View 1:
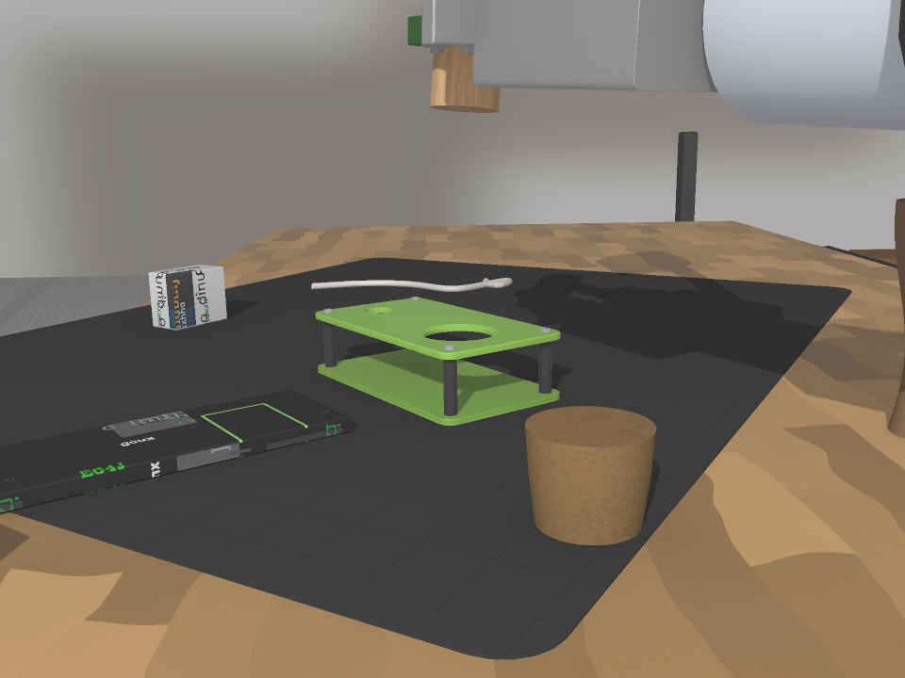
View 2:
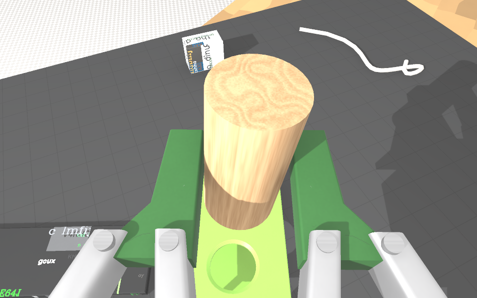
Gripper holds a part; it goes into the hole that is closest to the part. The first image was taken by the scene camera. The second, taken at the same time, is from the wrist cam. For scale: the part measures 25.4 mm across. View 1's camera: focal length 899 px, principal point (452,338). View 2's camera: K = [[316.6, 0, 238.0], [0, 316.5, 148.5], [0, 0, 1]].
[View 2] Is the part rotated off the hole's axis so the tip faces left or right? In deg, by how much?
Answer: Left, 5.6°
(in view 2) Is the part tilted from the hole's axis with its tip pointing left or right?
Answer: Left
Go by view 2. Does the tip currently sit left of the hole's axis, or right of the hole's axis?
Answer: Right
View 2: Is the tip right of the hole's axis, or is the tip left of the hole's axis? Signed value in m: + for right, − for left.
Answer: 0.0042
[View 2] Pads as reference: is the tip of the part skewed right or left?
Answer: Left
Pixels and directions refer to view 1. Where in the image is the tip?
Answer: (464,109)
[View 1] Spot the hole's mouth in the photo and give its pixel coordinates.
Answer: (458,332)
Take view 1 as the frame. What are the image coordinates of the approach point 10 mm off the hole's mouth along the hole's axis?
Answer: (458,306)
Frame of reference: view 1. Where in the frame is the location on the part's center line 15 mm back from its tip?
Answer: (467,67)
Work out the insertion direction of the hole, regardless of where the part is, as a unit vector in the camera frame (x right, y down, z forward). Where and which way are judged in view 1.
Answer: [0.01, 0.98, 0.22]
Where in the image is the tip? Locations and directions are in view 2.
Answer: (238,196)
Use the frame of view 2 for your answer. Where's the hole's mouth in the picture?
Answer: (233,265)
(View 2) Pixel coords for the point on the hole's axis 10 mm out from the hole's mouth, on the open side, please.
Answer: (232,259)
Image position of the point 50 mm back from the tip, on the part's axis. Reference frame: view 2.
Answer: (257,98)
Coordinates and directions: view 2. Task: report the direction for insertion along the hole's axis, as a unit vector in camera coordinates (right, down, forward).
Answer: [0.01, 0.59, 0.81]
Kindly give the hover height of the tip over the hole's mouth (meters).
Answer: 0.0833 m
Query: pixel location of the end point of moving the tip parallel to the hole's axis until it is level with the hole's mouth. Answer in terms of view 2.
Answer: (240,264)
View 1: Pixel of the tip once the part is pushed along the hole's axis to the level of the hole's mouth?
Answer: (466,330)
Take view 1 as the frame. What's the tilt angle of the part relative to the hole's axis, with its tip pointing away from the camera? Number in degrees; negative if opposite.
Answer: -3.3
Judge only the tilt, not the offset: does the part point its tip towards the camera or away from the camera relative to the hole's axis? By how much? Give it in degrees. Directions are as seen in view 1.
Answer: Towards, 3.3°
